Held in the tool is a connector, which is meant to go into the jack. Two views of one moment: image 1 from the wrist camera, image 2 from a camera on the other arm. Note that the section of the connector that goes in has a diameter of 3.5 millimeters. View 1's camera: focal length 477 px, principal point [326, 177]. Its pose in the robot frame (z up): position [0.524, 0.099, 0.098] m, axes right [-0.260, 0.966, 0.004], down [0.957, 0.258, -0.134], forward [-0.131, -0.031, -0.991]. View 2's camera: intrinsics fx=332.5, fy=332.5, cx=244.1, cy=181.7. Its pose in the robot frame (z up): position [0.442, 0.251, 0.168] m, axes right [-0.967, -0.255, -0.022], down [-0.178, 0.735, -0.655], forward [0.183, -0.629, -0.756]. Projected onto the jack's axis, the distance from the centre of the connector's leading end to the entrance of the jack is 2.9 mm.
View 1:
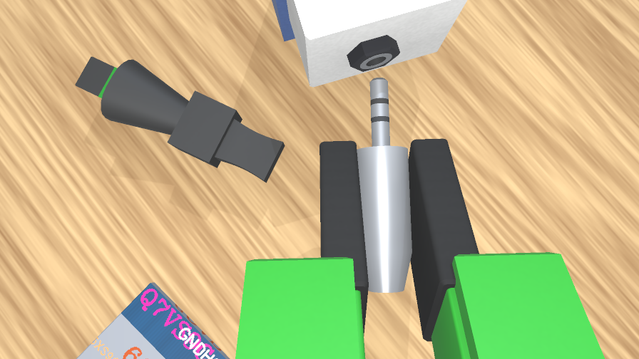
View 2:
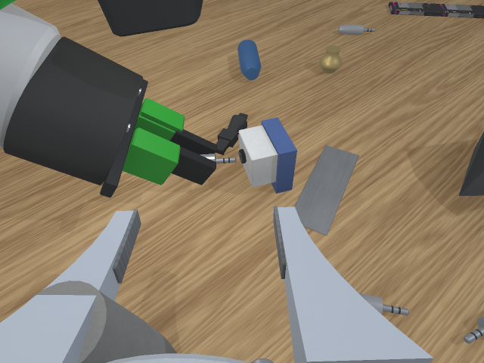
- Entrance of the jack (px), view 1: [376, 61]
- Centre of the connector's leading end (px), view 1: [378, 79]
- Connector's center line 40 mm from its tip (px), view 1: [386, 288]
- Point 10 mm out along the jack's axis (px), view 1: [391, 110]
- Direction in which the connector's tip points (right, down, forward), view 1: [-0.02, -0.99, 0.11]
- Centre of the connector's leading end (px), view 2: [236, 160]
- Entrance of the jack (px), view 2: [240, 156]
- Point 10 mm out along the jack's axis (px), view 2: [225, 160]
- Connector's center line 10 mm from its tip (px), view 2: [221, 160]
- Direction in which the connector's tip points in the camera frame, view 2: [1.00, -0.06, -0.02]
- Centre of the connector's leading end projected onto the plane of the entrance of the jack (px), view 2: [240, 159]
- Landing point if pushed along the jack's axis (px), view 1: [374, 65]
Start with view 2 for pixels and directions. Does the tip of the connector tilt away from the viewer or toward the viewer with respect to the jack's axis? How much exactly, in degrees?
Toward, 12°
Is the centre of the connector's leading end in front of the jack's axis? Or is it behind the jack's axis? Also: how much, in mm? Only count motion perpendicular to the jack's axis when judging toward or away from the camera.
Behind, 1.6 mm
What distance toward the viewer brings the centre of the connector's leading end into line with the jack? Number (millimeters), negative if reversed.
1.6
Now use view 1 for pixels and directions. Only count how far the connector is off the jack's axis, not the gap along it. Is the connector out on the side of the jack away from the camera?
Yes
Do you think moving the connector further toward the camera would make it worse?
No
